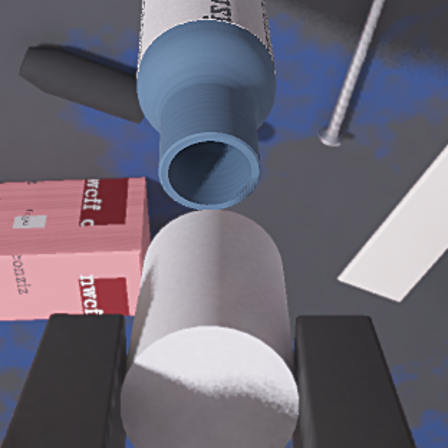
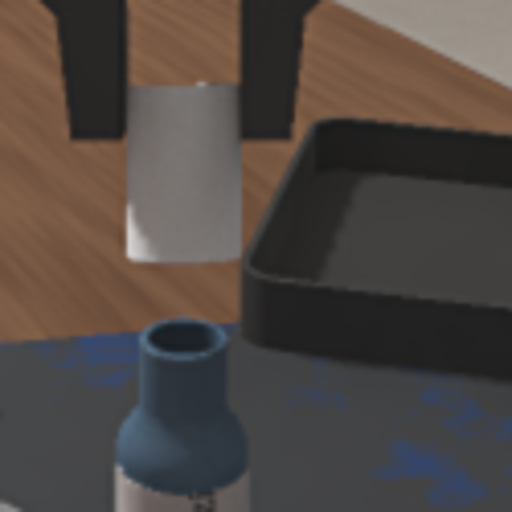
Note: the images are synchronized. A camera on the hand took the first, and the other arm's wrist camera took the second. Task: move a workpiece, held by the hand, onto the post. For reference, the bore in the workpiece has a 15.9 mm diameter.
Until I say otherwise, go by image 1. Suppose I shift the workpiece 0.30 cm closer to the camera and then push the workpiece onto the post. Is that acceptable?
No. Swing the workpiece's rear end 19 deg farther from the camera, pivoting on its leading end. Then make that move, and push it straight on.
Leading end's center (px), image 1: [213, 272]
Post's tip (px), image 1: [209, 173]
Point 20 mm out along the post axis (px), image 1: [213, 278]
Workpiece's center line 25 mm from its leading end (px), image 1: [209, 389]
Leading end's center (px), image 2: [184, 257]
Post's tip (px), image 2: [184, 337]
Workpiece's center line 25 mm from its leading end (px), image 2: [183, 103]
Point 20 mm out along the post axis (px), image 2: [185, 229]
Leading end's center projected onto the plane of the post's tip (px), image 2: [183, 345]
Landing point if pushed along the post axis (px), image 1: [210, 189]
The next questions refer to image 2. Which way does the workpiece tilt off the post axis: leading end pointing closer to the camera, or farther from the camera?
Closer
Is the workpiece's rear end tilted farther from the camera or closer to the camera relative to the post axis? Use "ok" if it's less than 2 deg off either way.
Farther
